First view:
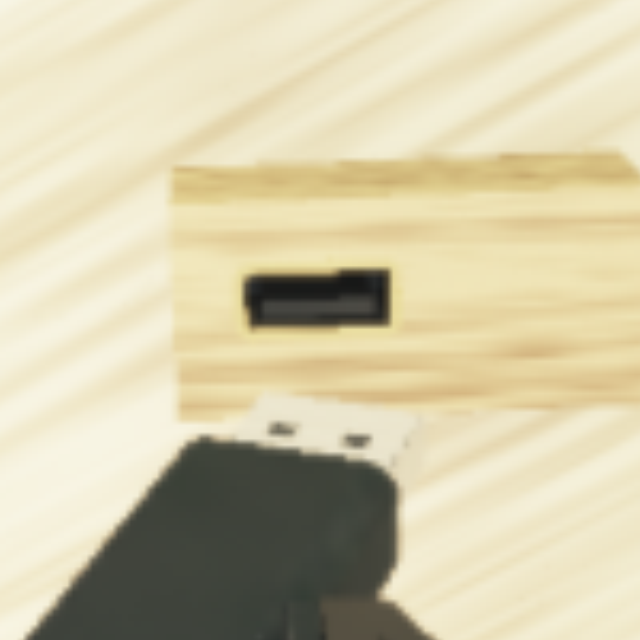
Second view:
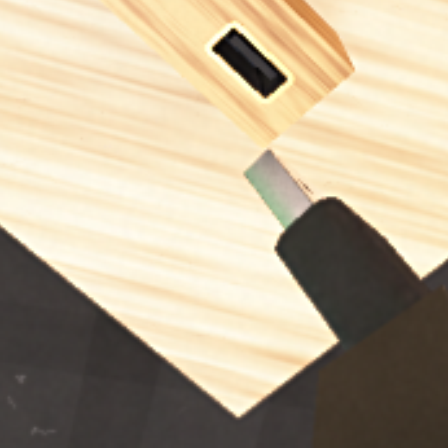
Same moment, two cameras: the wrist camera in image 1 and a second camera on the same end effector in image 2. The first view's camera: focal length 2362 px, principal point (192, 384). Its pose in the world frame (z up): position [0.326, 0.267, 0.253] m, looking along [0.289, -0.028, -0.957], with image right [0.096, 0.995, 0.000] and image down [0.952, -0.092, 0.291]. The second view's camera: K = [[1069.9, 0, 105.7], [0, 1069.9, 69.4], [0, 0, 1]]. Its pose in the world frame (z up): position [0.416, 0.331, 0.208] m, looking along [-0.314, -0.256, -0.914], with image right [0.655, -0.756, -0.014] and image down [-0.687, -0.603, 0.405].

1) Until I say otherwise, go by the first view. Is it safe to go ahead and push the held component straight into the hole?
Not yet. Swing the held component's rear end 22° right and 5° closer to the camera, pivoting on its tip. Twist it 2° counterclockwise, as seen from its rear end. Then push it straight in.
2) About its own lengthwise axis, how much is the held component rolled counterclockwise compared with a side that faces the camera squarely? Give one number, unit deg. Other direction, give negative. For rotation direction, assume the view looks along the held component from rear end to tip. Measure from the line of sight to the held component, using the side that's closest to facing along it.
31
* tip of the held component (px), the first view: (344, 429)
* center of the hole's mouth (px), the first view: (318, 299)
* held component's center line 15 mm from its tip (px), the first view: (275, 527)
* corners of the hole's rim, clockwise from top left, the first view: (243, 273), (391, 268), (392, 325), (245, 331)
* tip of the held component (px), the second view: (281, 181)
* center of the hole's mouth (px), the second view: (249, 63)
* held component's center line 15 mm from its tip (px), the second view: (344, 261)
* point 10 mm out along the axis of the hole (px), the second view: (257, 90)
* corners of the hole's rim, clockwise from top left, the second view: (209, 47), (233, 25), (289, 78), (265, 100)
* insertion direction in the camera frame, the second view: [0.01, -0.40, 0.91]
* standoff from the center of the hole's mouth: 36 mm
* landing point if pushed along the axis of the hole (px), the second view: (249, 63)
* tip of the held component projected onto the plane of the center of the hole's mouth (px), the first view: (318, 299)
